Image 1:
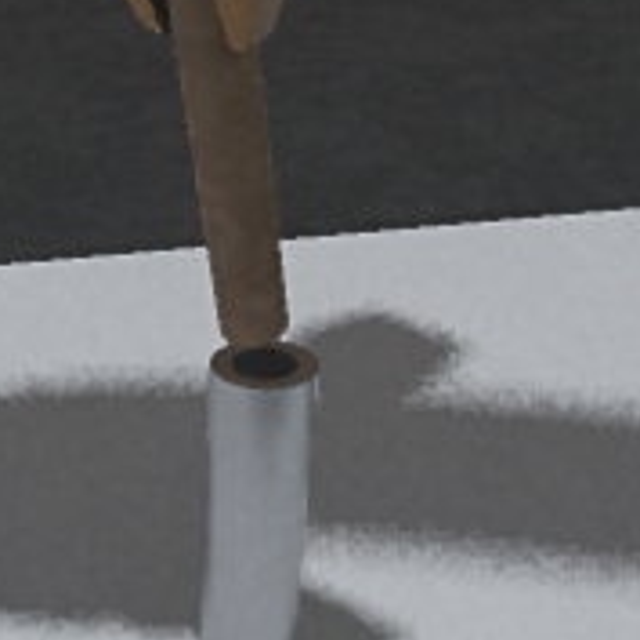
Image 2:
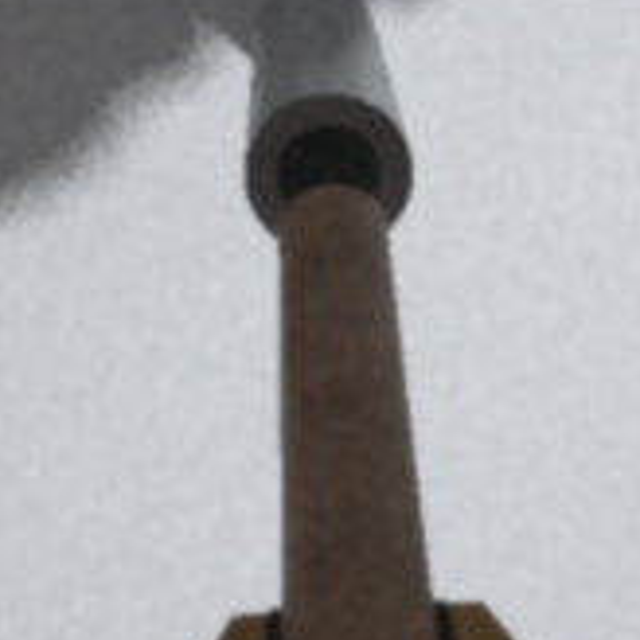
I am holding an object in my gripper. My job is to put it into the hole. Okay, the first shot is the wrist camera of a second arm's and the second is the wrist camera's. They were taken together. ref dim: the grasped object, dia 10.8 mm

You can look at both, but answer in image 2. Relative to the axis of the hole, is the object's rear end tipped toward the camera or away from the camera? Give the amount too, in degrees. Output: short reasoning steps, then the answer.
If it were straight, the object would be seen about 21° from end-on
It's seen about 35° from end-on
Its rear end leans 35 - 21 = 14° away from the camera, so its leading end points toward the camera
Answer: away, 14°
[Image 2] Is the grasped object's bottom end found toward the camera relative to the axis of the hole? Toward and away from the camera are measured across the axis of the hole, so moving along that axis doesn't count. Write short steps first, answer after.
Image 2: leading end at (332, 227), hole at (328, 176)
Image 1: leading end at (254, 329), hole at (264, 363)
Let g be the gap along the axis, d the offset away from image 2's camera, and s the offset to the right in image 2
s ≈ -0.1 mm
In image 2 it looks 5.0 mm out along the axis: 0.32 g + 0.95 d = 5.0
In image 1 it looks 5.1 mm out along the axis: 0.89 g - 0.36 d - 0.27 s = 5.1
Solving: g = 6.9 mm, d = 2.9 mm
Answer: no
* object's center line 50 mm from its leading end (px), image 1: (212, 17)
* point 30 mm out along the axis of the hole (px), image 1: (275, 179)
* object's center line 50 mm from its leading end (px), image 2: (359, 634)
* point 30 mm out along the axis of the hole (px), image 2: (339, 294)
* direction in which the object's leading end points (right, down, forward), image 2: [-0.01, -0.63, 0.78]
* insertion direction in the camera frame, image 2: [0.00, -0.43, 0.90]
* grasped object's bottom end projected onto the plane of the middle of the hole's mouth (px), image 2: (330, 203)
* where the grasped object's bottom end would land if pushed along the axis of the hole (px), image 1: (252, 370)
